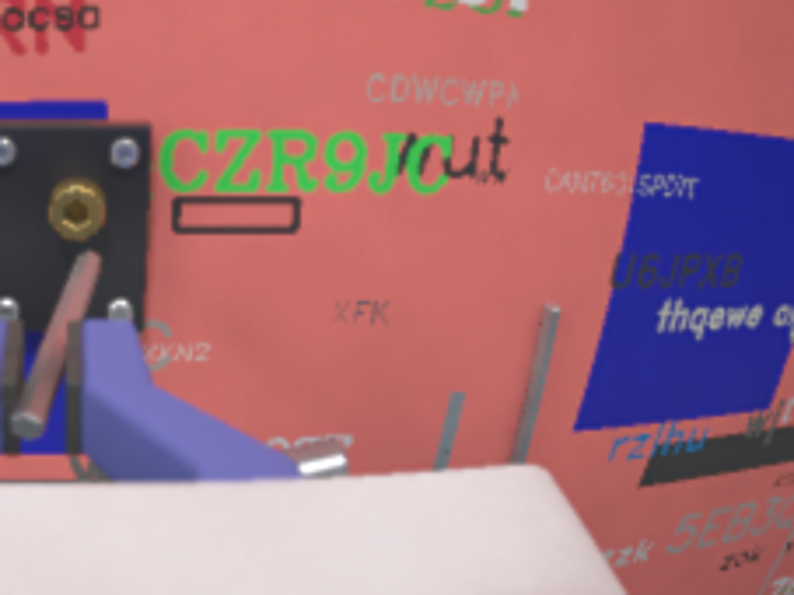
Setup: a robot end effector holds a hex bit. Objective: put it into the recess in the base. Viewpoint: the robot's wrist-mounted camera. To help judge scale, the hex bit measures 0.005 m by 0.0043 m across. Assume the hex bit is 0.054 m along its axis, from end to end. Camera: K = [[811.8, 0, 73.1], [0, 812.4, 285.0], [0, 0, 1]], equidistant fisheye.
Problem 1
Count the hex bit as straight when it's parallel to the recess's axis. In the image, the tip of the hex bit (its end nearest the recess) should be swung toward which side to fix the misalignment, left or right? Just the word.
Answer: left
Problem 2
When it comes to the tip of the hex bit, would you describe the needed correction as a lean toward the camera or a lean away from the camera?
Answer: Away
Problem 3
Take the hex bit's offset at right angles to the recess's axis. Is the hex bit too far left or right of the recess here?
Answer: right
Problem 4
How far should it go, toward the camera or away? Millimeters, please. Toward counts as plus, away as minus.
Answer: +7.3 mm
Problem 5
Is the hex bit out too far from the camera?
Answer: Yes
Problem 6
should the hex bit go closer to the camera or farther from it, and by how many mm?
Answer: closer to the camera, 7.3 mm
